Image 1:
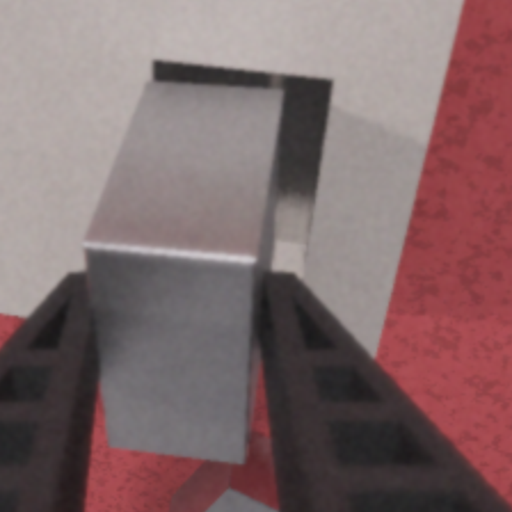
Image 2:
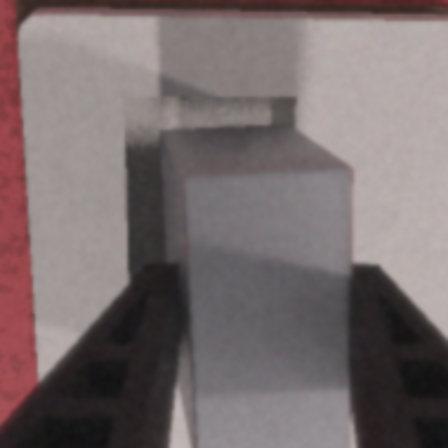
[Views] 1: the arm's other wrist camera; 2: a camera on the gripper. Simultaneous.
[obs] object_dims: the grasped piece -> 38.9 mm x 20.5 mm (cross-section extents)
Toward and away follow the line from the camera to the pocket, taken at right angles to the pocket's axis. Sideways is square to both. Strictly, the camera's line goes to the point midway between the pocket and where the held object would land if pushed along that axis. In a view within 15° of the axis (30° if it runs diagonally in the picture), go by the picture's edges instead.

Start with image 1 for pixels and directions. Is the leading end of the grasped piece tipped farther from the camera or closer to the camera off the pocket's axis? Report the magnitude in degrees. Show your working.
Leading end at [213, 191]
30 mm back along its center line: [183, 317]
If it were straight, that would be at [180, 311]
The difference has a component of 4.7 px farther from the camera
At about 5.28 px/mm, that's 4.7 / 5.28 = 0.9 mm
Its rear end leans asin(0.9 / 30) = 2° that way, so its leading end points closer to the camera
=> 2 degrees closer
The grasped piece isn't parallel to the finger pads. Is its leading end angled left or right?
right
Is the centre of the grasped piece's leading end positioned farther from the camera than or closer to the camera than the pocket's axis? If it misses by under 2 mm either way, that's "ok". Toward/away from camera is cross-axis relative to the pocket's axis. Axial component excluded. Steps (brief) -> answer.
Image 1: leading end at [213, 191], pocket at [231, 196]
Image 2: leading end at [228, 244], pocket at [210, 236]
Let g be the gap along the axis, d the offset away from image 1's camera, and s the offset to the right in image 1
s ≈ -3.0 mm
In image 1 it looks -0.1 mm out along the axis: 0.57 g + 0.82 d + 0.01 s = -0.1
In image 2 it looks 2.5 mm out along the axis: 0.32 g - 0.79 d - 0.53 s = 2.5
Solving: g = 1.0 mm, d = -0.8 mm
=> ok
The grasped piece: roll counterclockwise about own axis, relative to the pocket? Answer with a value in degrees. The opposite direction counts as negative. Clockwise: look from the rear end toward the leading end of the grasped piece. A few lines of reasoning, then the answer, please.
Across its leading end, its midline runs from [152, 186] to [276, 196]
Matched to the pocket, that would run from [152, 183] to [276, 198]
So it's rolled about 3° counterclockwise
=> 3
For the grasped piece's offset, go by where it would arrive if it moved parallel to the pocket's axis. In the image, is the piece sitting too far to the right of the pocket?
No
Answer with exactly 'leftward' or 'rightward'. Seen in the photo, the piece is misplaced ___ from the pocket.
leftward
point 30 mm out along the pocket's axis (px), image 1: [201, 316]
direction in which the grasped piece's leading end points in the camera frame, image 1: [0.17, -0.67, 0.73]
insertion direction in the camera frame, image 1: [0.19, -0.64, 0.75]
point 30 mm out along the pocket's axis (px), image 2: [241, 300]
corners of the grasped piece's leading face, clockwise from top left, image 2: [159, 129], [288, 123], [291, 348], [172, 359]
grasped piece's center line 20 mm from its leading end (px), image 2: [247, 281]
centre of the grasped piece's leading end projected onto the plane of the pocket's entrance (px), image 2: [227, 243]
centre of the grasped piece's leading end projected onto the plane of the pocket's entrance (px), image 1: [214, 187]
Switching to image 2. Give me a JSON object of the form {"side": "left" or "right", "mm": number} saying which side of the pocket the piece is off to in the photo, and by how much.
{"side": "right", "mm": 2.0}
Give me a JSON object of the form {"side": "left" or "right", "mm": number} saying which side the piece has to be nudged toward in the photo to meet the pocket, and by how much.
{"side": "left", "mm": 2.0}
